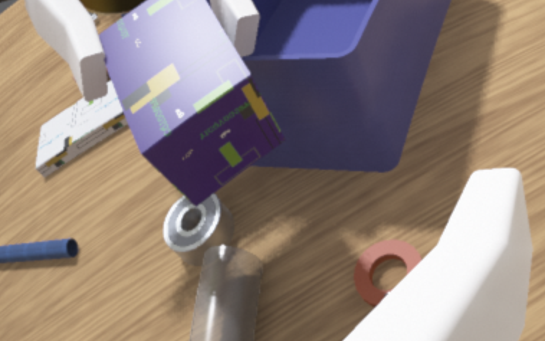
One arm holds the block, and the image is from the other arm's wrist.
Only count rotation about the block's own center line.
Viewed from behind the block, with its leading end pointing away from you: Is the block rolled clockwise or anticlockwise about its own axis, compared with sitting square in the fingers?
Clockwise
